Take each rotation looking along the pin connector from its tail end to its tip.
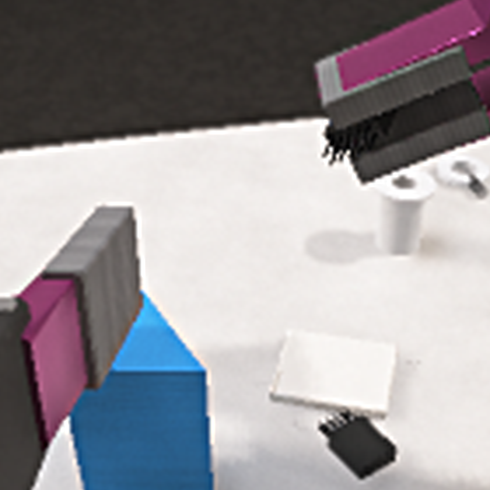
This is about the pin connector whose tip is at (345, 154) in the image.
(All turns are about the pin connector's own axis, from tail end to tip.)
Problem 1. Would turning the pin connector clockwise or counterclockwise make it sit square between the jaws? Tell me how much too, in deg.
Counterclockwise, 11°
